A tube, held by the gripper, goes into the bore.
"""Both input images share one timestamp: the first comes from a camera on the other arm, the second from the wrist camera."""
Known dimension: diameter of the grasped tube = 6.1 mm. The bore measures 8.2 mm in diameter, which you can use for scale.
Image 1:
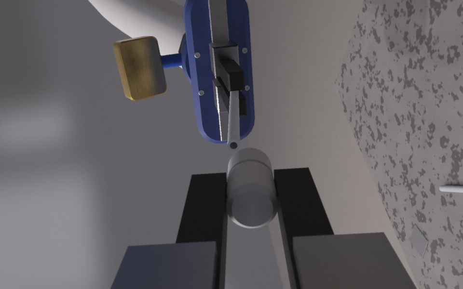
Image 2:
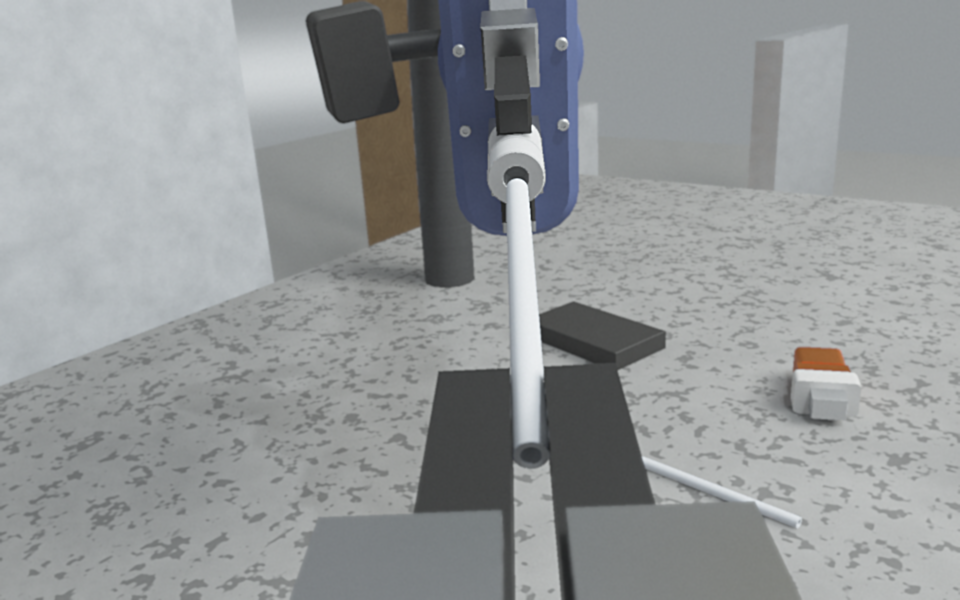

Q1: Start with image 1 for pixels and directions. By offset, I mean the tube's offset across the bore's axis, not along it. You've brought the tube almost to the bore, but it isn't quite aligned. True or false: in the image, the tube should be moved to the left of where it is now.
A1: False
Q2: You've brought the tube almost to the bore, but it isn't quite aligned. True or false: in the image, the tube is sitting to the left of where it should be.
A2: True
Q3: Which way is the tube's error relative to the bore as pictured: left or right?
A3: Left
